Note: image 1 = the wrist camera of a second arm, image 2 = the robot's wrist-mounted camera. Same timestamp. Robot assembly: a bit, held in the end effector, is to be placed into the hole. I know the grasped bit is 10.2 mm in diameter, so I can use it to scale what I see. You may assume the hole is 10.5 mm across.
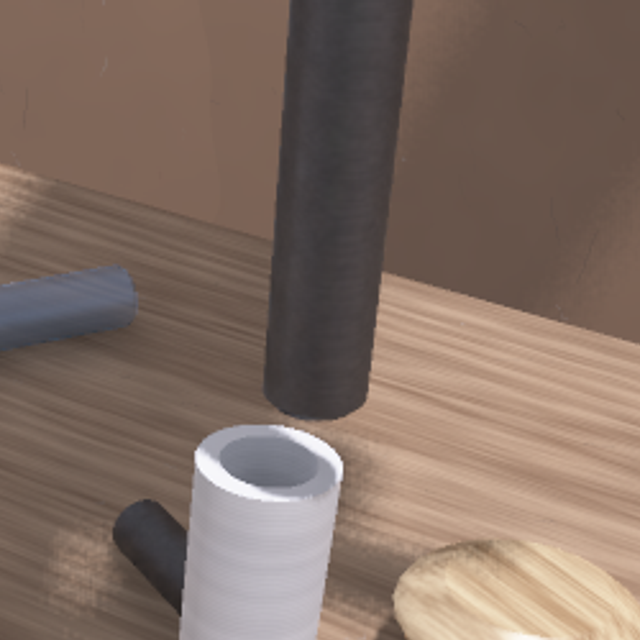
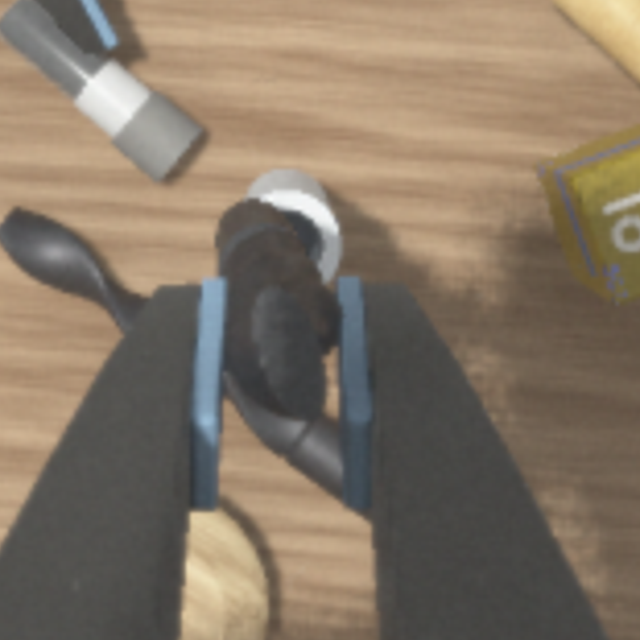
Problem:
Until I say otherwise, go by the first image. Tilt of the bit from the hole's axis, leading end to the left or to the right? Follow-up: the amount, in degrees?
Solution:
2.4° right
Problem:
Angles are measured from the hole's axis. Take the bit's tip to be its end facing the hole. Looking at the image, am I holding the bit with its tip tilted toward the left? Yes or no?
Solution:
No
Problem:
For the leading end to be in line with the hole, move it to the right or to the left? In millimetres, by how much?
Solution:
4 mm left
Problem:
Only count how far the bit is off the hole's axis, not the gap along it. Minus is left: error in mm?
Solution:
4 mm
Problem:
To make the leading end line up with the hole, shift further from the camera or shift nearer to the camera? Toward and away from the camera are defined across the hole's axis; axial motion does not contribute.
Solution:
further
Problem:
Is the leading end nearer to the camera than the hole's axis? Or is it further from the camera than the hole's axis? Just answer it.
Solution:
nearer
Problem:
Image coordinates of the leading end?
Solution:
(314, 401)
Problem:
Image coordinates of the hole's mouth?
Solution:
(269, 461)
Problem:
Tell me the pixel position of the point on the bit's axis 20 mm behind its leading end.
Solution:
(332, 204)
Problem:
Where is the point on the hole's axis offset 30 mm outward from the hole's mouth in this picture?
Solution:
(303, 180)
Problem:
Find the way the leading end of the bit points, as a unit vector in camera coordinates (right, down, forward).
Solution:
[-0.02, 0.81, 0.59]
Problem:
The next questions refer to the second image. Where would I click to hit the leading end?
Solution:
(253, 236)
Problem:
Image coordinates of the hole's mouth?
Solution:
(286, 246)
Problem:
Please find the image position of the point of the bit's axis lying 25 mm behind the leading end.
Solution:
(258, 252)
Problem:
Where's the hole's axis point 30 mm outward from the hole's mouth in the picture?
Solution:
(287, 269)
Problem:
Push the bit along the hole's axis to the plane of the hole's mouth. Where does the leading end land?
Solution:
(254, 230)
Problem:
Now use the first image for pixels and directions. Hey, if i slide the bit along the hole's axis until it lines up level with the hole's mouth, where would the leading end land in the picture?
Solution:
(302, 483)
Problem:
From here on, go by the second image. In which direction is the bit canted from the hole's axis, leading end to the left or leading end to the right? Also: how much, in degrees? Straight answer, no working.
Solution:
2.3° left
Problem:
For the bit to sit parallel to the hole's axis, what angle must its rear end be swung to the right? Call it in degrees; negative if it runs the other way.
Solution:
-2.3
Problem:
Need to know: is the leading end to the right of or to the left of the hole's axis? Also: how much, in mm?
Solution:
5 mm left
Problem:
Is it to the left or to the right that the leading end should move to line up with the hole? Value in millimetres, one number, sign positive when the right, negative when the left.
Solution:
5
